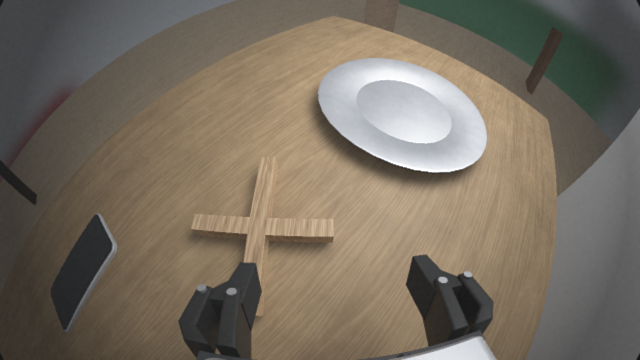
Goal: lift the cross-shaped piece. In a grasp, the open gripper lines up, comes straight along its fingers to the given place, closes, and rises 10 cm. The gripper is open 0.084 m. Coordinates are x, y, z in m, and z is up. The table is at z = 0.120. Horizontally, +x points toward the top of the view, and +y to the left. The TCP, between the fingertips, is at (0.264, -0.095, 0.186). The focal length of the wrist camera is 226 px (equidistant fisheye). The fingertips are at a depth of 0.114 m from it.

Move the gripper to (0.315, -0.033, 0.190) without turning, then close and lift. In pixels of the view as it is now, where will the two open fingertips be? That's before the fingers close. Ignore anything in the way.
(183, 192) and (302, 190)

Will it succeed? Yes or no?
No
